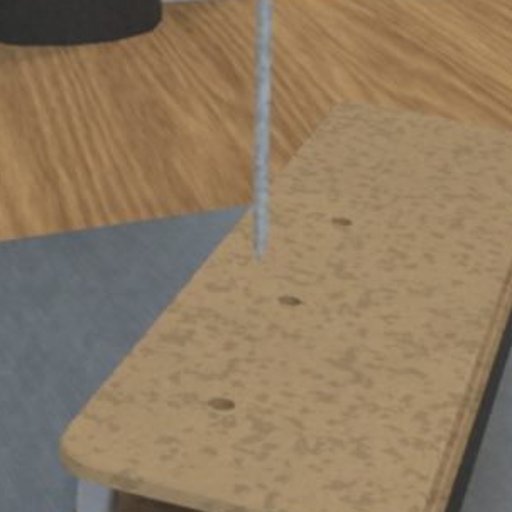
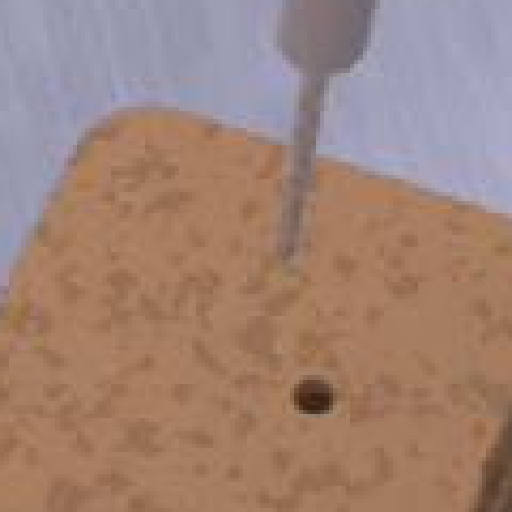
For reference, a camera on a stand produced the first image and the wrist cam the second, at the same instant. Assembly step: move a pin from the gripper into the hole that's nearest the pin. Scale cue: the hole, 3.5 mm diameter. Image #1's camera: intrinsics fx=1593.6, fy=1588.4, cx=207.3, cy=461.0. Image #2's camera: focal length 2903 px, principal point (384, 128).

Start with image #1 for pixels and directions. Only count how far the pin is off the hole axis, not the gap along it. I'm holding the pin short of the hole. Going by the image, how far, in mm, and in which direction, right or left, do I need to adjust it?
2.2 mm, left
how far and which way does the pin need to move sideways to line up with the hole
2.2 mm left
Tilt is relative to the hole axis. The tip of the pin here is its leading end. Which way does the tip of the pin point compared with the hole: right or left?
Right
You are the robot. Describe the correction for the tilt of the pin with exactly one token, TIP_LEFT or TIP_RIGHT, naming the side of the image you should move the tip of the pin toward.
TIP_LEFT
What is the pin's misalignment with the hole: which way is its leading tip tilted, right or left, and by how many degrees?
Right, 7 degrees
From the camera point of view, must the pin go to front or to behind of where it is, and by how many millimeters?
To behind, 0.7 mm
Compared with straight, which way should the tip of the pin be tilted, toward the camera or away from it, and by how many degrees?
Away from the camera, 9°
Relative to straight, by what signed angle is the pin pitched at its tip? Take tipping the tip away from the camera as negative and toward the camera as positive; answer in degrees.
+9°
